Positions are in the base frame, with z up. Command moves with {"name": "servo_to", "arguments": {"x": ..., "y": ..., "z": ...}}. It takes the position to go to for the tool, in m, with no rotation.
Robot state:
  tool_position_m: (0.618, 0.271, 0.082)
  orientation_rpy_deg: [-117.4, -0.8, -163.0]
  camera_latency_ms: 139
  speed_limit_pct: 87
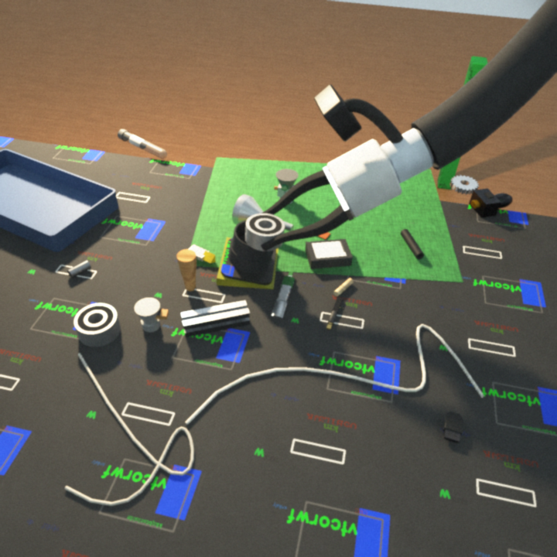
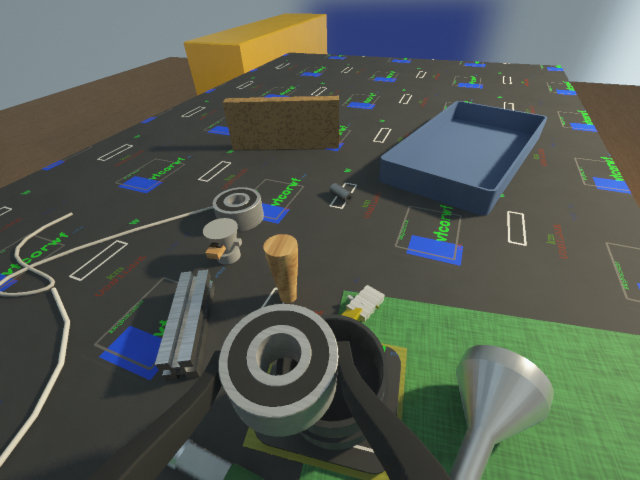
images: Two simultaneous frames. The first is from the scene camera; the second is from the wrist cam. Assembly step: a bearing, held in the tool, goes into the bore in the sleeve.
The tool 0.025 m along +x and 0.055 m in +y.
{"name": "servo_to", "arguments": {"x": 0.643, "y": 0.326, "z": 0.082}}
